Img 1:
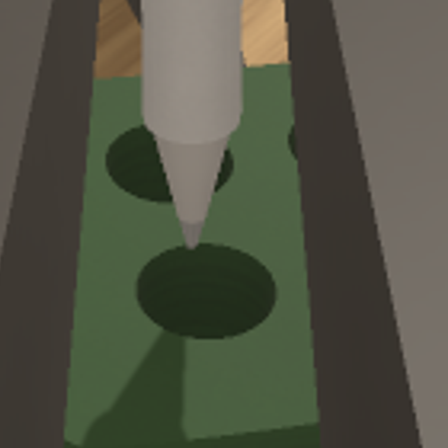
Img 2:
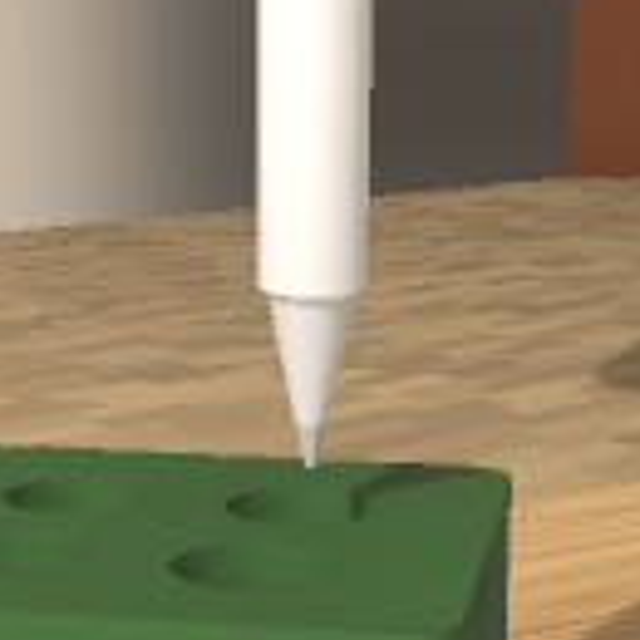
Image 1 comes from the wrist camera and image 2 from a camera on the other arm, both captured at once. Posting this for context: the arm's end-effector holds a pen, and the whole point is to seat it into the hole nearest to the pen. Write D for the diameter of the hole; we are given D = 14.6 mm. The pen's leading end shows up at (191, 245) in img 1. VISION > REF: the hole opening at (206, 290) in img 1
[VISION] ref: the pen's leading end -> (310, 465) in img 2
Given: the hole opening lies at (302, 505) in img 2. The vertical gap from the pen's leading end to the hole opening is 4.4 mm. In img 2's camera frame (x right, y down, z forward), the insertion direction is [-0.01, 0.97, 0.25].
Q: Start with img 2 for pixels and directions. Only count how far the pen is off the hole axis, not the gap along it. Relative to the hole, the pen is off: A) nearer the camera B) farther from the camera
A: A

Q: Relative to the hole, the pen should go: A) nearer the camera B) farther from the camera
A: B

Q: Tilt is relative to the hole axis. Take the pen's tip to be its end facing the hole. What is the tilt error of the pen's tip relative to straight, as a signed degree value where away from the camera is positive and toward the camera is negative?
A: +6.2°

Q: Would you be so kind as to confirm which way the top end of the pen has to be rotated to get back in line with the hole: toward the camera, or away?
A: Away
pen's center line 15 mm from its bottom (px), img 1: (191, 130)
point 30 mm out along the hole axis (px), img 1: (220, 72)
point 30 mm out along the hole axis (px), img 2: (304, 177)
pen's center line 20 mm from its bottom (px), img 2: (312, 248)
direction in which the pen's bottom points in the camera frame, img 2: [-0.02, 0.93, 0.36]
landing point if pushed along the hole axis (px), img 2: (309, 512)
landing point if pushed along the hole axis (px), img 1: (190, 274)

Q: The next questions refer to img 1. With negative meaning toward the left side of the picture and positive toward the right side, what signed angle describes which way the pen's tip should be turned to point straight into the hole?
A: -2.5°

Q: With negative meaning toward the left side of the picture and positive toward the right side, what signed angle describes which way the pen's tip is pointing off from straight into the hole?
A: +2.5°

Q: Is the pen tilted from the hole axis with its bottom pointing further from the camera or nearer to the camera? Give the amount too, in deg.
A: 5.6 degrees nearer

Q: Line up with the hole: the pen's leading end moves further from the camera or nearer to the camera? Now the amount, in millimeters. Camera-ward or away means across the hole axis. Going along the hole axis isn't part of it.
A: 2 mm nearer

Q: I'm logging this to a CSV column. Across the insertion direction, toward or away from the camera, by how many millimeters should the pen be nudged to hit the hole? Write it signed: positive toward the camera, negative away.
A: 2

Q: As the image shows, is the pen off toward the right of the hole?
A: No
